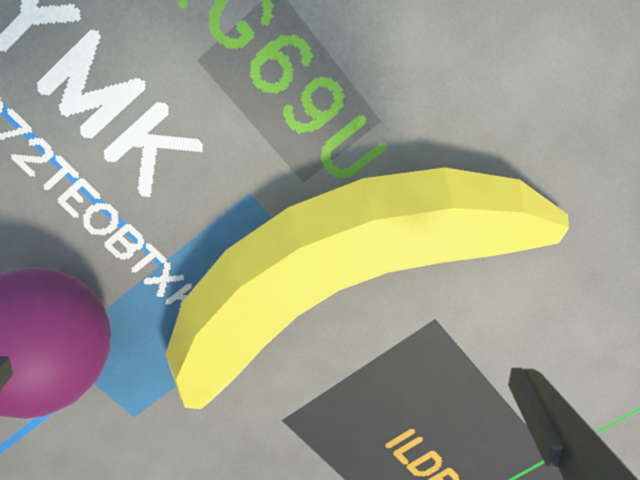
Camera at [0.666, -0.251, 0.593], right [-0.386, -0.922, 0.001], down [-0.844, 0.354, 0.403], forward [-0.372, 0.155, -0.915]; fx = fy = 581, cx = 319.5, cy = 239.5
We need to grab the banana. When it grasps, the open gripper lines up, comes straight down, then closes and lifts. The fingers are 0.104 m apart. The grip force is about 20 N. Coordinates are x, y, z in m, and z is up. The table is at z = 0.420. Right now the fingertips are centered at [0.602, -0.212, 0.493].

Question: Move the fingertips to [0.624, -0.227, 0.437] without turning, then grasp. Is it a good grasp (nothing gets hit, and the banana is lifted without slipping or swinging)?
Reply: No.
